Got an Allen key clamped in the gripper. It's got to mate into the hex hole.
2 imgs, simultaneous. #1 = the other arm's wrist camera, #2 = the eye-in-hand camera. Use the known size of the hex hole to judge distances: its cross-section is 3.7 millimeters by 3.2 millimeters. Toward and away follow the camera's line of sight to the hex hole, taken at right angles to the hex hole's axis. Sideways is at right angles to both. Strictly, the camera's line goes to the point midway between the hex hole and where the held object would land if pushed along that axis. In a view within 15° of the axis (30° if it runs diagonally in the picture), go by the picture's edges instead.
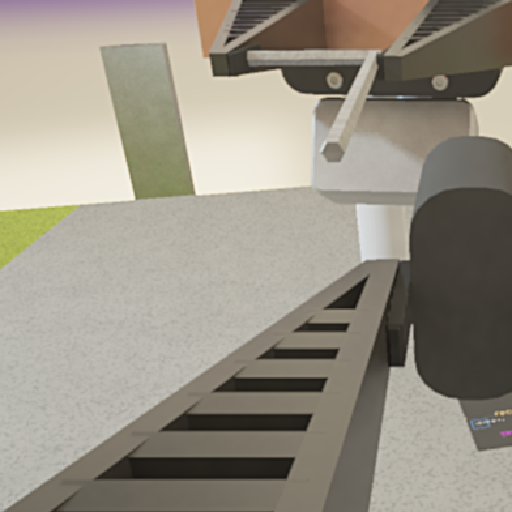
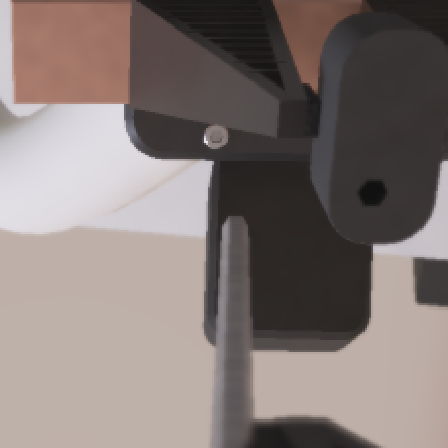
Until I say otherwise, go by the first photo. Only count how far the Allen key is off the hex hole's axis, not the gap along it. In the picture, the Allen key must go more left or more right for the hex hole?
More right

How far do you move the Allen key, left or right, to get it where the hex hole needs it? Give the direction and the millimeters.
17.3 mm right

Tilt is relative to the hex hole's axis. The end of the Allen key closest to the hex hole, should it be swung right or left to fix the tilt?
It should be swung left.

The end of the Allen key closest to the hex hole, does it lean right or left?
It leans right.
